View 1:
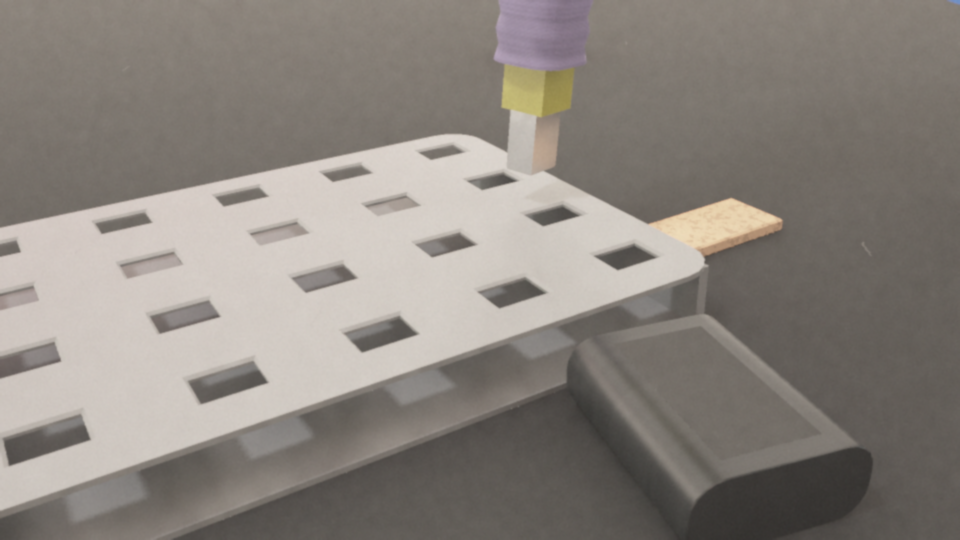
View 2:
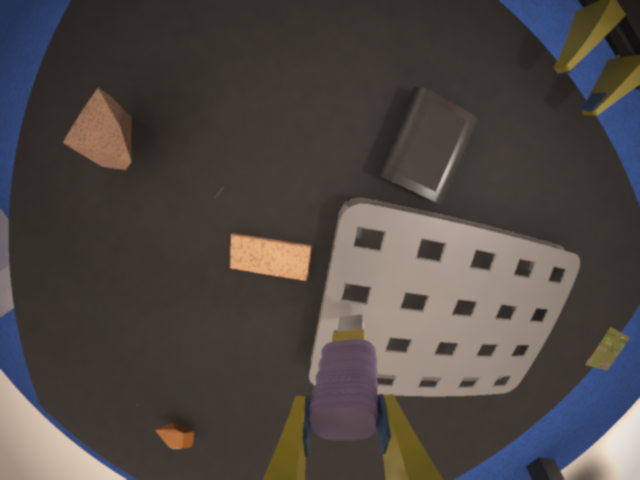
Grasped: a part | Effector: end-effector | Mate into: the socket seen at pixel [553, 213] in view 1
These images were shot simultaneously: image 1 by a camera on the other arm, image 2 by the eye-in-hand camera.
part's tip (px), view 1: (530, 167)
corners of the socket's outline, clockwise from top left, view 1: (522, 212), (563, 201), (584, 213), (543, 225)
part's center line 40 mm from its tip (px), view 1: (543, 29)
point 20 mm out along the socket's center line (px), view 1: (554, 147)
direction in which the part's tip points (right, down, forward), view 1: [-0.06, 0.91, 0.41]
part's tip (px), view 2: (352, 321)
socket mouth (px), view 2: (356, 294)
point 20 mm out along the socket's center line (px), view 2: (358, 313)
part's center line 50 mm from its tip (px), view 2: (346, 387)
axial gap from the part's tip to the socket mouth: 10.1 mm
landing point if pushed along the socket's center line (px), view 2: (351, 312)
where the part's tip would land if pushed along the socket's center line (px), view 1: (530, 199)
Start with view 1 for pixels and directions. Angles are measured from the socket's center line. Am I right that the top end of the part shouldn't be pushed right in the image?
Yes
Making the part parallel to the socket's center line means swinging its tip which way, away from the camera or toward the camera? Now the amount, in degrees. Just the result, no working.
away, 3°
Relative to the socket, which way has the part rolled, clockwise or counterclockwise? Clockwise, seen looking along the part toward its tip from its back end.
counterclockwise
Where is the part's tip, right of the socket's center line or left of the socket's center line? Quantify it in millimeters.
left, 6.8 mm
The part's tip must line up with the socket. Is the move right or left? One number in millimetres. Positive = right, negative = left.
+6.8
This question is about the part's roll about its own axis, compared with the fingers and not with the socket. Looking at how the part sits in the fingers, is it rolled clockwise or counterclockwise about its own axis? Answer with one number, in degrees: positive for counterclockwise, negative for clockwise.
+11
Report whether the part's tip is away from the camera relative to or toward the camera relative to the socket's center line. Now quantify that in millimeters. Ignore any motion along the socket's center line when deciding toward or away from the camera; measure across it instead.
away, 10.0 mm
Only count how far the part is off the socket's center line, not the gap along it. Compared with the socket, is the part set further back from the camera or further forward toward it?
Further back
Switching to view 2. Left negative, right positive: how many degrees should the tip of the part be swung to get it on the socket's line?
-5°
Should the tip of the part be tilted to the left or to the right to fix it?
The tip should be tilted to the left.
